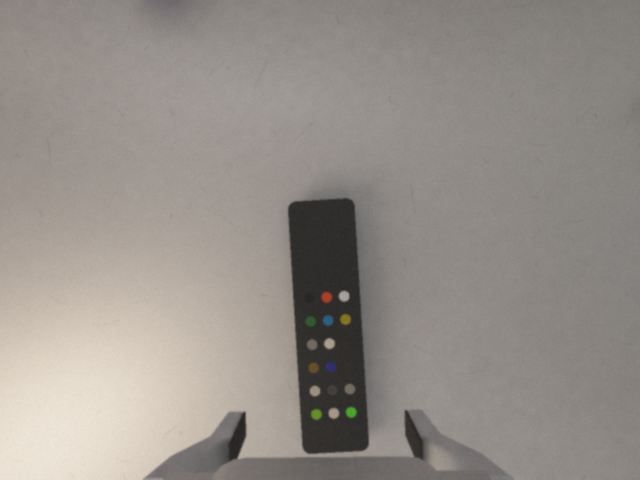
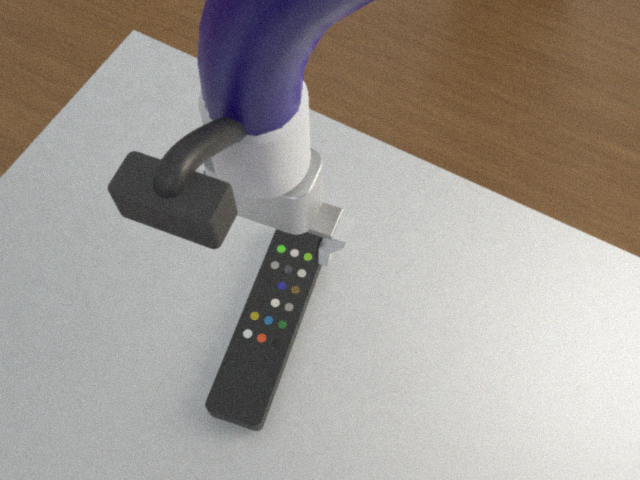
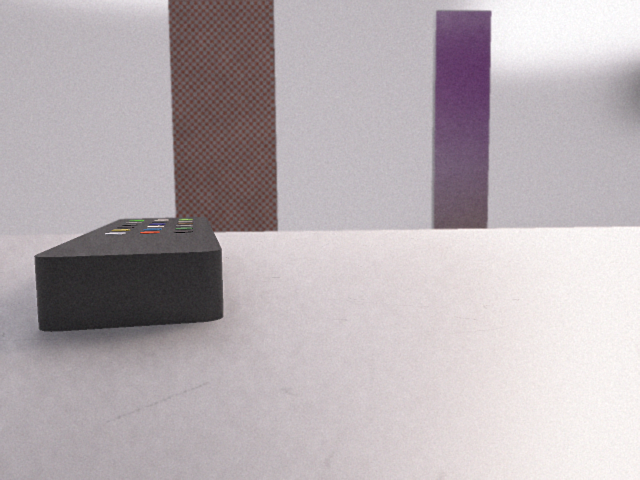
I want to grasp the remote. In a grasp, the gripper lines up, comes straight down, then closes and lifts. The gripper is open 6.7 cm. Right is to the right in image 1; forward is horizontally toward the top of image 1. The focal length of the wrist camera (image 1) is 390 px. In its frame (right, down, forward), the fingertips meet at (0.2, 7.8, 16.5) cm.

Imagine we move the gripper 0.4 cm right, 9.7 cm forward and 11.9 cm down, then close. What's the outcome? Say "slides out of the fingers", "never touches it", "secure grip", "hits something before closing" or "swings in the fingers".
secure grip
